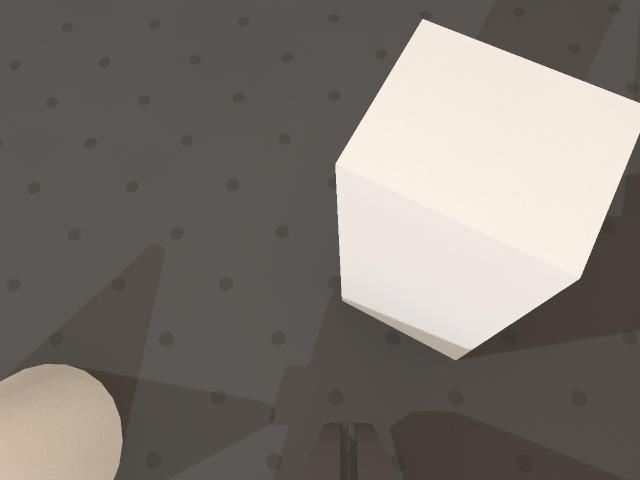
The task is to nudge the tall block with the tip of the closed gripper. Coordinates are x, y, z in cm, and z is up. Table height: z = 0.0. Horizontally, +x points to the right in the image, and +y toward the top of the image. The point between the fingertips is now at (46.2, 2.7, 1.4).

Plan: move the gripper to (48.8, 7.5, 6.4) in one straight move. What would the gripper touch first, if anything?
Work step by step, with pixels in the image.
Path of the gripper's tip: (348, 428) to (498, 125)
Height above the table: 1.4 cm to 6.4 cm
After 3.6 cm, a finger hits the tall block at (436, 300).
Answer: The tall block
